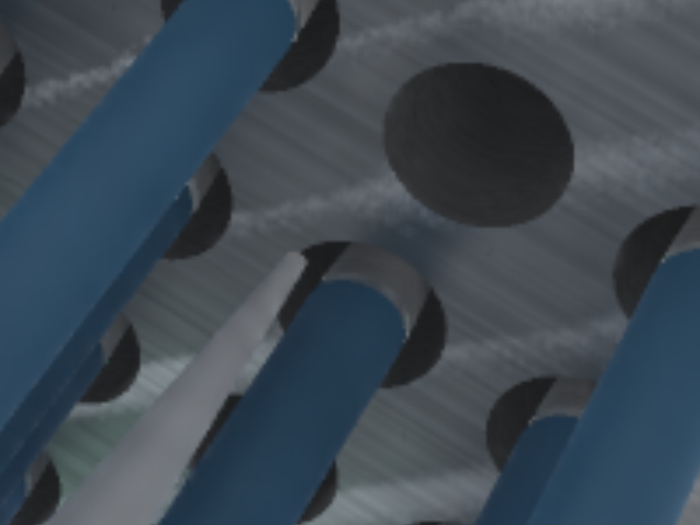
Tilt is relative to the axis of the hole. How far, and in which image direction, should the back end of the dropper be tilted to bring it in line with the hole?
1.6° to the right
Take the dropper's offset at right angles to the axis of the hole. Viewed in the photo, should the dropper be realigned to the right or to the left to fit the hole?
Right
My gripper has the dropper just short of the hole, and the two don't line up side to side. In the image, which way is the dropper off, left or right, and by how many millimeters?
Left, 5.7 mm
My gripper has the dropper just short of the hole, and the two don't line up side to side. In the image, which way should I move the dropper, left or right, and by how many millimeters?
Right, 5.7 mm
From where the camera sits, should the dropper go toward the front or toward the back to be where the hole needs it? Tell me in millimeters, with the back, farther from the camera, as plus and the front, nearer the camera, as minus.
-8.4 mm
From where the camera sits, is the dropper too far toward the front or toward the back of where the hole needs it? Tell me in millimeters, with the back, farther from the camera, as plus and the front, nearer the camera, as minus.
+8.4 mm
